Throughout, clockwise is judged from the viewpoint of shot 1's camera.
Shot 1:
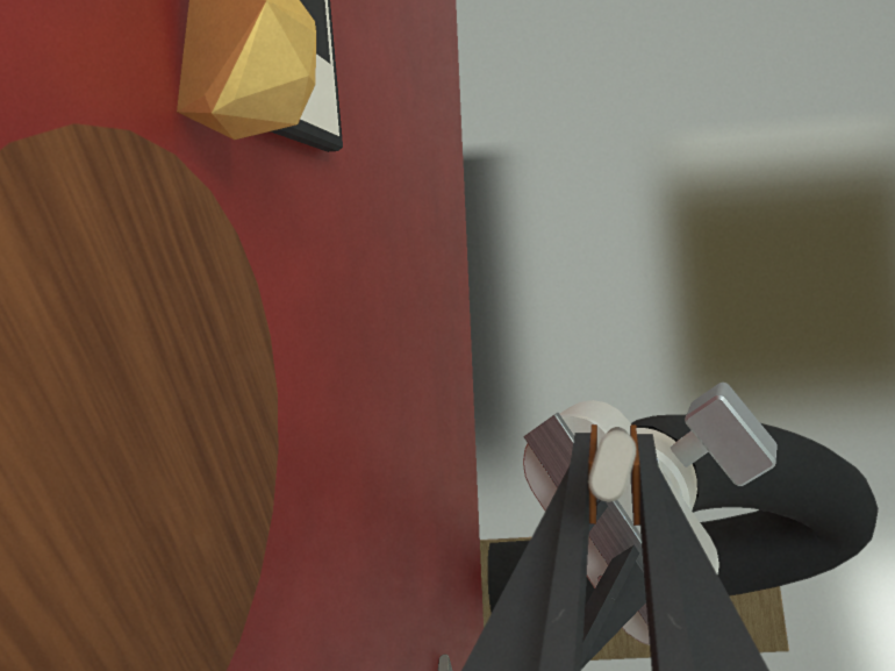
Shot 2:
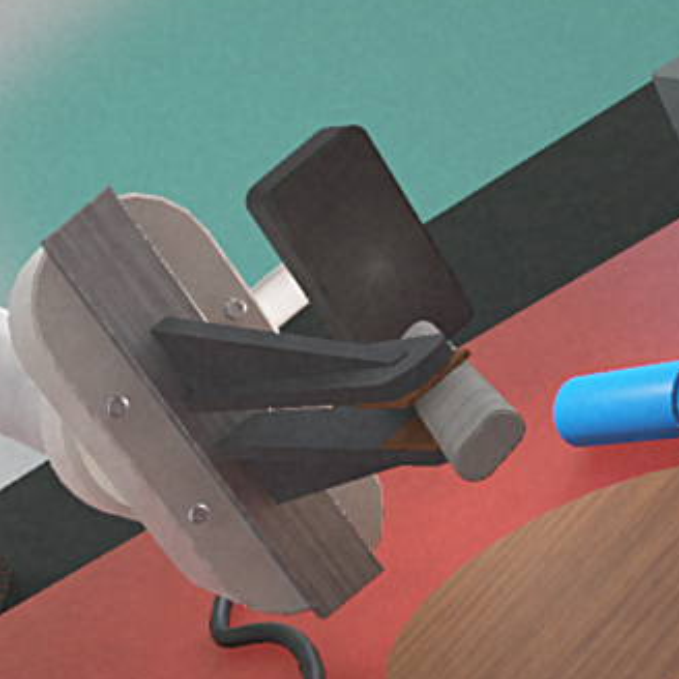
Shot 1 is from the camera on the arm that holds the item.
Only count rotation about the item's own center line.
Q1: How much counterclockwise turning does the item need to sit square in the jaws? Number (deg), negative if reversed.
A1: 17.1

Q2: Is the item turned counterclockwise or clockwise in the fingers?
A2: clockwise

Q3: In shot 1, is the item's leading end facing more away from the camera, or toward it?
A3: away
